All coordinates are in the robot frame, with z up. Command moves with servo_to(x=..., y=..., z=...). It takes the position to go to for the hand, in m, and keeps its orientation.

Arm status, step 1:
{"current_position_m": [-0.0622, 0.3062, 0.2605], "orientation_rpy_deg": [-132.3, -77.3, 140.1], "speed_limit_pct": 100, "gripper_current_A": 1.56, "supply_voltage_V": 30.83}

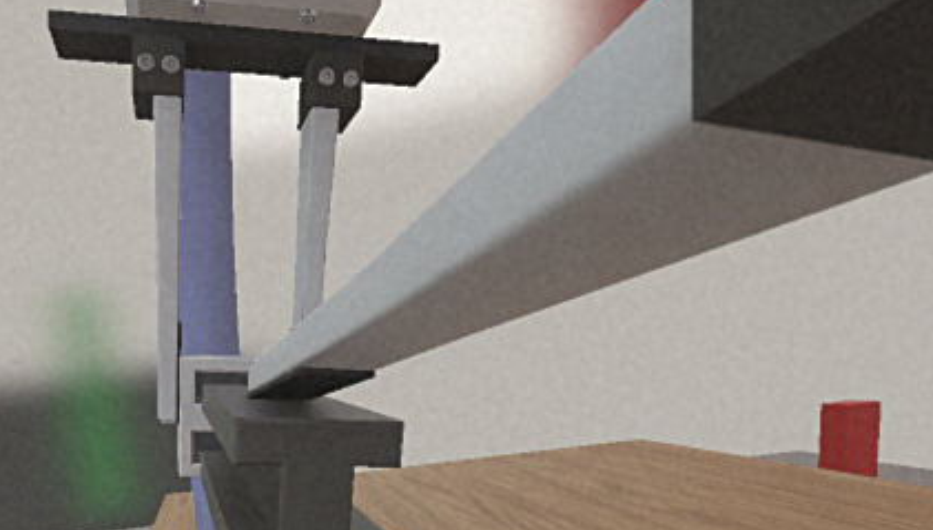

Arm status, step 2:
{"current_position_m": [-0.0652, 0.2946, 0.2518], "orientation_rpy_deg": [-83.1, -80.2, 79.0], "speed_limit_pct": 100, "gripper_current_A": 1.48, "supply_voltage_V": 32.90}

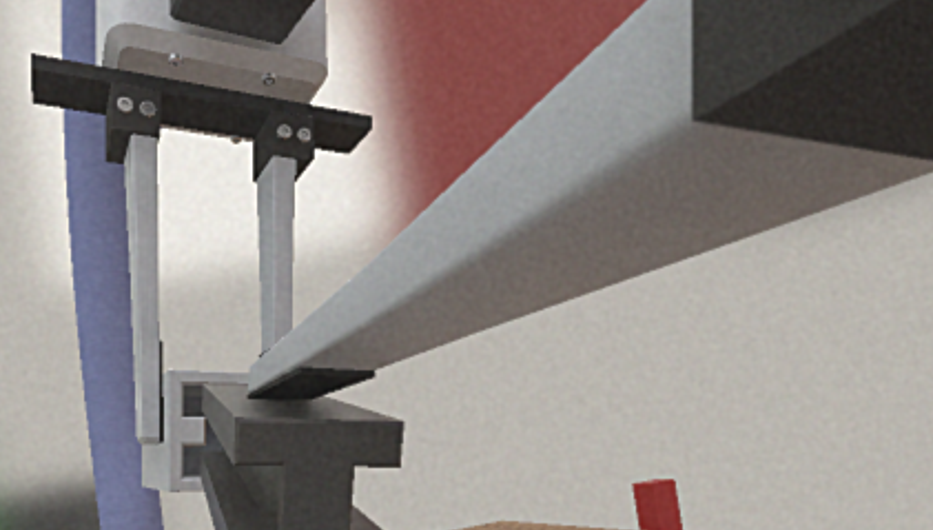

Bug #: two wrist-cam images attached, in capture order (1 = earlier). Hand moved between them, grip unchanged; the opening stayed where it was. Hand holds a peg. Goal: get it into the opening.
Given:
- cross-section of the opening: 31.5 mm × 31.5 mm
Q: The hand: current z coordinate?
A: 0.2518 m

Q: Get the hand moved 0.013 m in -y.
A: servo_to(x=-0.0652, y=0.2816, z=0.2518)
